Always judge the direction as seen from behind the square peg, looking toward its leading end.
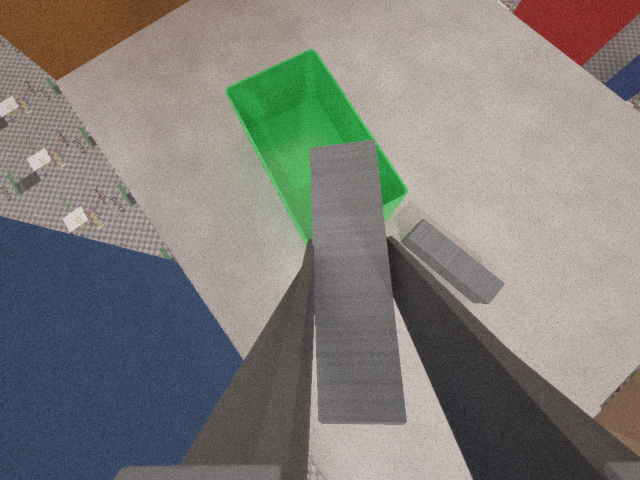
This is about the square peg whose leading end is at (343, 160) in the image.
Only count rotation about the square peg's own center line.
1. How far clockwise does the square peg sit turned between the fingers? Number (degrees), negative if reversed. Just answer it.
-7
